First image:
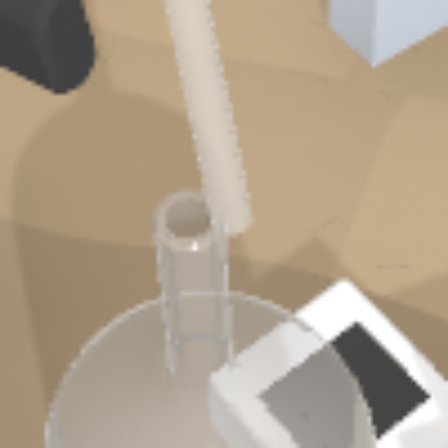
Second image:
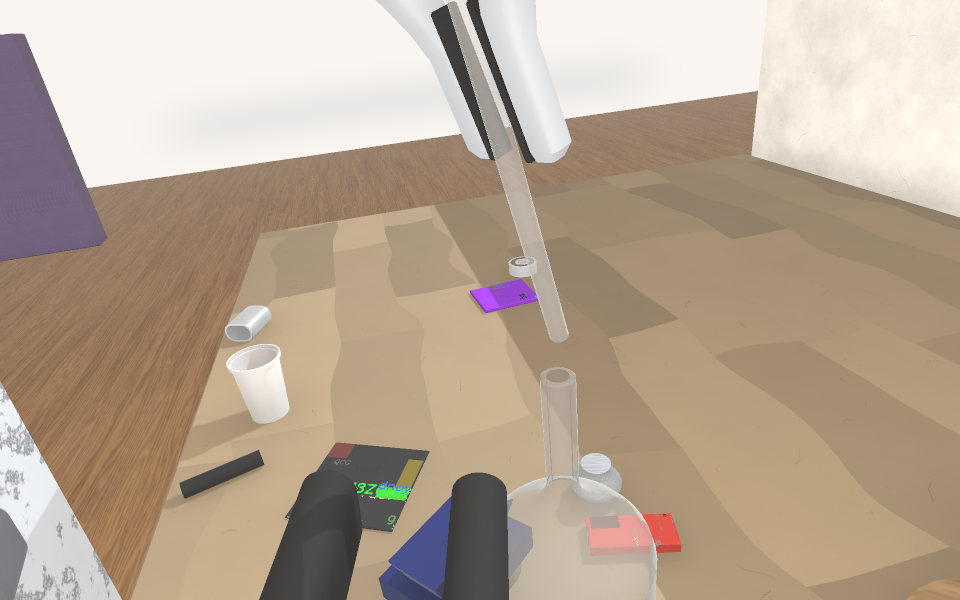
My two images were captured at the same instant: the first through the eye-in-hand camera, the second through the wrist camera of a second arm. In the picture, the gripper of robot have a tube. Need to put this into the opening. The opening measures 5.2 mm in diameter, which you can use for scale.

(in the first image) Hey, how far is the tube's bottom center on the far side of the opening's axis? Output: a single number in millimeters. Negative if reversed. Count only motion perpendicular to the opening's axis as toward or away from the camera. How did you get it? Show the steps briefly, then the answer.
The first image: bottom at (232, 221), opening at (188, 218)
The second image: bottom at (559, 335), opening at (557, 375)
Let g be the gap along the axis, d the offset away from the first image's camera, and s the offset to the right in the first image
s ≈ 4.6 mm
In the first image it looks -0.7 mm out along the axis: 0.56 g + 0.82 d - 0.02 s = -0.7
In the second image it looks 9.0 mm out along the axis: 0.83 g - 0.37 d + 0.42 s = 9.0
Solving: g = 6.3 mm, d = -5.0 mm
Answer: -5.0
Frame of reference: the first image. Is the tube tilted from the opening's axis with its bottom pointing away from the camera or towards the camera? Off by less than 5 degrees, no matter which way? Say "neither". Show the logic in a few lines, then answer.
If it were straight, the tube would be seen about 34° from end-on
It's seen about 53° from end-on
Its upper end leans 53 - 34 = 19° away from the camera, so its bottom points towards the camera
Answer: Towards
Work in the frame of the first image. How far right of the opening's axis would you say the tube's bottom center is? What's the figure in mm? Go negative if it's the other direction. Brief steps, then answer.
Bottom at (232, 221), opening at (188, 218)
Gap along the axis ≈ 6.2 mm
Pushed straight in, it lands at (233, 255)
Its miss has a component of 42.5 px right
Scale that way ≈ 9.17 px/mm
Offset = 42.5 / 9.17 = 4.6 mm
Answer: 4.6
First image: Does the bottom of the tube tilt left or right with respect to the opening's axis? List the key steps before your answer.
Bottom at (232, 221)
20 mm back along its center line: (198, 58)
If it were straight, that would be at (226, 99)
The difference has a component of 24.0 px left
At about 10.3 px/mm, that's 24.0 / 10.3 = 2.3 mm
Its upper end leans asin(2.3 / 20) = 7° that way, so its bottom points right
Answer: Right
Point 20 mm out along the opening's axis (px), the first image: (178, 102)
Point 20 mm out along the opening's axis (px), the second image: (553, 293)
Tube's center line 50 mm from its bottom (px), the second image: (502, 138)
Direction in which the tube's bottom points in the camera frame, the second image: [0.28, 0.70, 0.66]
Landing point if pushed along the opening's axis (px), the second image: (560, 358)
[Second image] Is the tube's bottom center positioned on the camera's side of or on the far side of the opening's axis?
Far side
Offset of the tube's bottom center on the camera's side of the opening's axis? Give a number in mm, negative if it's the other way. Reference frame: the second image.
-6.8
